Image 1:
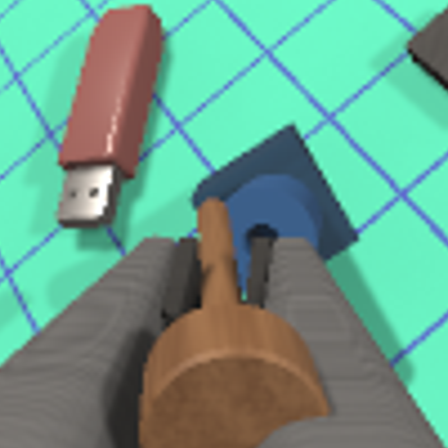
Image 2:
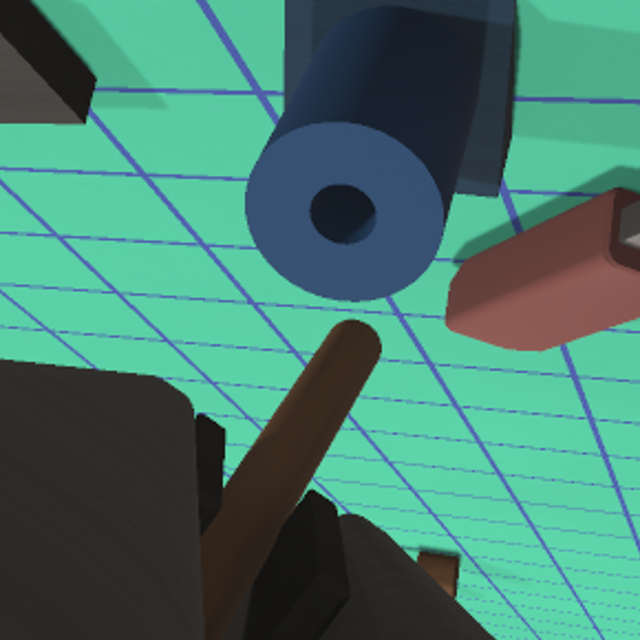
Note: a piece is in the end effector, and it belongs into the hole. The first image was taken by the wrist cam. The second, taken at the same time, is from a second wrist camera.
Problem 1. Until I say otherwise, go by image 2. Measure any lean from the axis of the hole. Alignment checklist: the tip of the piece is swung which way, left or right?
right
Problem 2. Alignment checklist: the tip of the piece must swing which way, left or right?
left
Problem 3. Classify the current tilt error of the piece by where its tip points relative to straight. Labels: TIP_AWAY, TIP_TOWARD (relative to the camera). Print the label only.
TIP_AWAY
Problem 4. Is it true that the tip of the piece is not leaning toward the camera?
Yes
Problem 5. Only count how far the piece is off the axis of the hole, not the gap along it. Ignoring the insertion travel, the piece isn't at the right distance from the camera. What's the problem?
It's too far from the camera.
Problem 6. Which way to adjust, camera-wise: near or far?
Near.
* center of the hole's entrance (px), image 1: (261, 242)
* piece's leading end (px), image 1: (213, 214)
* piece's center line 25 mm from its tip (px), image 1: (218, 265)
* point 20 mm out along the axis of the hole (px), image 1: (248, 263)
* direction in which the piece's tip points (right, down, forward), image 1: [-0.16, -0.17, 0.97]
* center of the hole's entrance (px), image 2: (342, 214)
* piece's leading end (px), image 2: (354, 345)
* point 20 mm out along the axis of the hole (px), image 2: (292, 343)
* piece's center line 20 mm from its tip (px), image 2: (289, 449)
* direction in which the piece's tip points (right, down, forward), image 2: [0.28, -0.24, 0.93]
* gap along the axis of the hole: 0.76 cm
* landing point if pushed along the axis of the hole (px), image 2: (369, 297)
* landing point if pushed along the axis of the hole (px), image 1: (220, 208)
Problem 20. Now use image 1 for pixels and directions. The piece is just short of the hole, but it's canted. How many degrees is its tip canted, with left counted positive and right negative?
+9°
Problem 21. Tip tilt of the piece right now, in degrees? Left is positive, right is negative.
+9°
